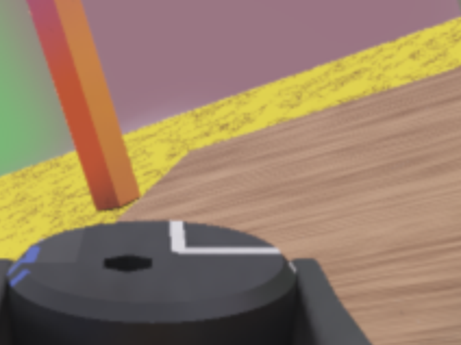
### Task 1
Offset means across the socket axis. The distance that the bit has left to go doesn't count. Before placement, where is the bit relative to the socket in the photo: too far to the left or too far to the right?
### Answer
It's too far to the left.
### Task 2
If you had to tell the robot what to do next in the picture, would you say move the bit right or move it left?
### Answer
I'd say move it right.
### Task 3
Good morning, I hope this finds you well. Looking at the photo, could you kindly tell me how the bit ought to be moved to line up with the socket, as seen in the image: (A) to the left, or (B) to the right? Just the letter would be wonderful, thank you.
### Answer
B
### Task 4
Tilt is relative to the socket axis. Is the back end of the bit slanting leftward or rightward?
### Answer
It slants leftward.
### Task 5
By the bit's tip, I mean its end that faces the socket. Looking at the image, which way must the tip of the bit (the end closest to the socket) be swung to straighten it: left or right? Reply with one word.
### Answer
left
